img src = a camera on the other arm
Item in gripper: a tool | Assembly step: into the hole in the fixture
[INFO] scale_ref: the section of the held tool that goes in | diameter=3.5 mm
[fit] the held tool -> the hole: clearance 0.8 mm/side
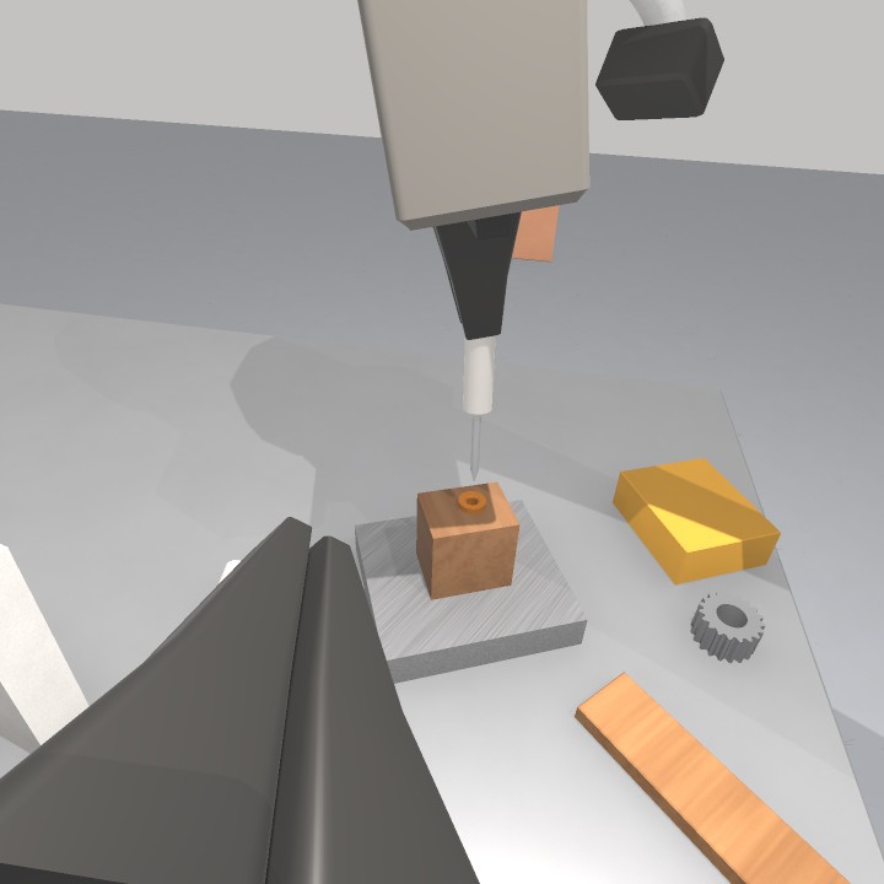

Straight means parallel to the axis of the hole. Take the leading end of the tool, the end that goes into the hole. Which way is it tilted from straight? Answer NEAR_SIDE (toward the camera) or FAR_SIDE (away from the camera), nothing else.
NEAR_SIDE
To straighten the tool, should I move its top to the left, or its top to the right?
Top to the right
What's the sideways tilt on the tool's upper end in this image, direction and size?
Left, 2°
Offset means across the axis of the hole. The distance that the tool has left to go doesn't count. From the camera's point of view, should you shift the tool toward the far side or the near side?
The far side
